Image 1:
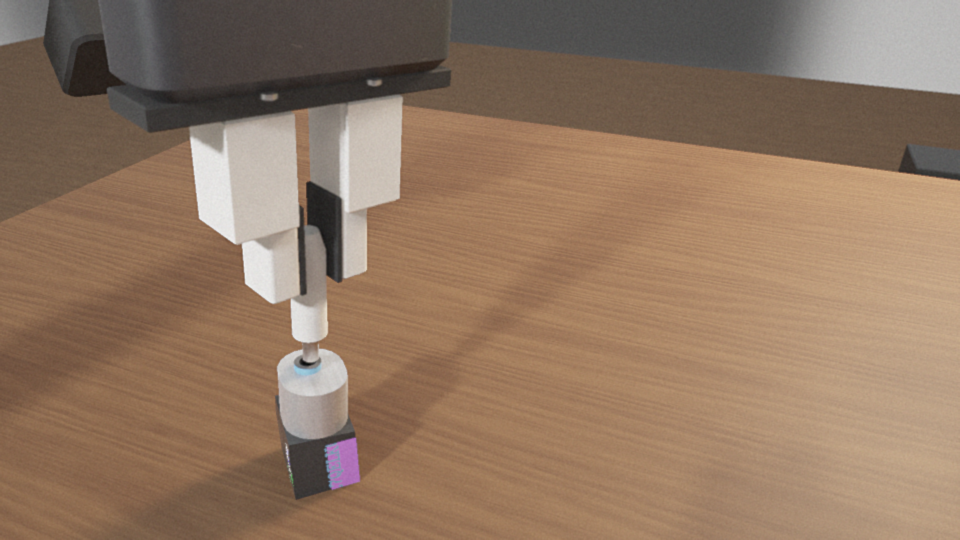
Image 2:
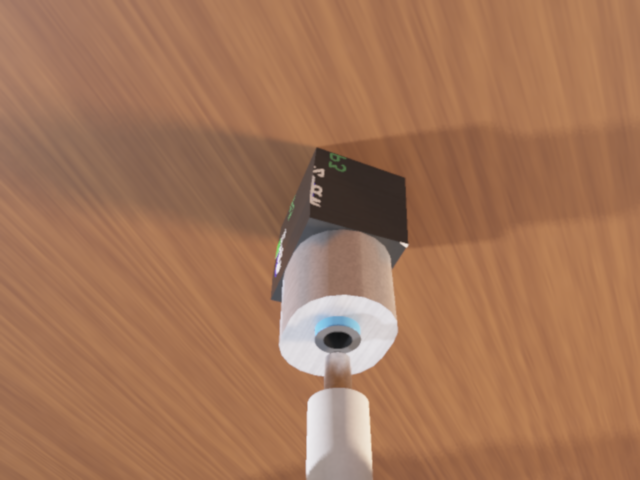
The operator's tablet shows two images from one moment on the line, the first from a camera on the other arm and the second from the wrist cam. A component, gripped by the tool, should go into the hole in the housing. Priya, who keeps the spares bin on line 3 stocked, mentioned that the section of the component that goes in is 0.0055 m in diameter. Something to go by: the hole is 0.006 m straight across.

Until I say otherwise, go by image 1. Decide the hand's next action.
Shift the component 1 mm left and 2 mm away from the camera. Then guide it straight in.
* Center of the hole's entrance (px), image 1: (307, 361)
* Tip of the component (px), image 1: (311, 359)
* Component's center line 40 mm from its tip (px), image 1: (307, 256)
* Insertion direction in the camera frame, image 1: [-0.08, 0.88, 0.47]
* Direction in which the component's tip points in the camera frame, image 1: [-0.08, 0.88, 0.47]
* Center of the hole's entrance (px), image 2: (337, 340)
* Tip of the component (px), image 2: (337, 356)
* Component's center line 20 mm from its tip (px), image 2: (339, 448)
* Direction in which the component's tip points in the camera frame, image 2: [0.00, -0.70, 0.72]
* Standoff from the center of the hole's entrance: 2 mm
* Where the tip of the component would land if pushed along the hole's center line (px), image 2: (337, 347)
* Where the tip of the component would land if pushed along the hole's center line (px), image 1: (311, 364)

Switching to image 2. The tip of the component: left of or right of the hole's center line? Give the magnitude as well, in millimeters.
0 mm

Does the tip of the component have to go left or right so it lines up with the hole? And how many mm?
0 mm
